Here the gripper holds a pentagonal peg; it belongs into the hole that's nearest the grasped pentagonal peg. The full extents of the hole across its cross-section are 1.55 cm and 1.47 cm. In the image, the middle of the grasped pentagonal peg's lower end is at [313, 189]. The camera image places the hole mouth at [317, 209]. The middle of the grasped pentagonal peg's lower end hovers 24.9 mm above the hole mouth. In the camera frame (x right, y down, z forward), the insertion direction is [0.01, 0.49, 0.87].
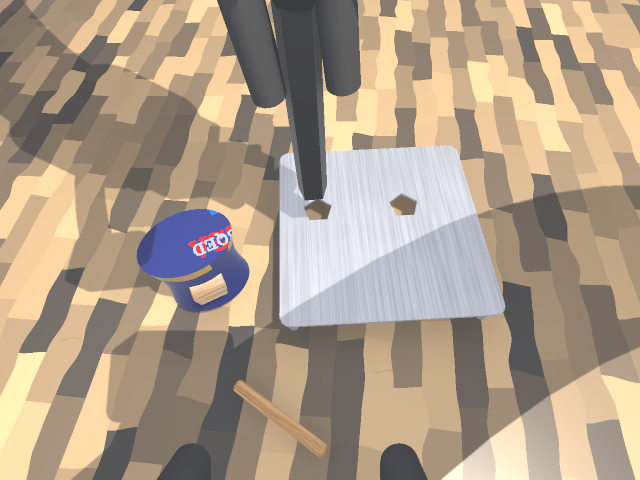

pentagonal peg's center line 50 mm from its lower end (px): [305, 105]
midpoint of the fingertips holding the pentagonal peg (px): [305, 86]
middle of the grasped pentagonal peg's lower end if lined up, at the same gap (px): [316, 180]
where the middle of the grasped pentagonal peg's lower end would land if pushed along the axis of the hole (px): [314, 217]
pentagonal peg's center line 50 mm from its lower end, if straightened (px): [308, 106]
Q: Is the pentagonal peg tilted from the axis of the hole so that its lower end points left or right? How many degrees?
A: right, 1°
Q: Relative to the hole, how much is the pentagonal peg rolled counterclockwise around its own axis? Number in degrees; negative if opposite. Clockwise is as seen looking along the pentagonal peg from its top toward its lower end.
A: 1
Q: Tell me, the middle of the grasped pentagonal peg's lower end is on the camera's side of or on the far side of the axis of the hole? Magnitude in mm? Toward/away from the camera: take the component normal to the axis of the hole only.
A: camera's side, 6 mm
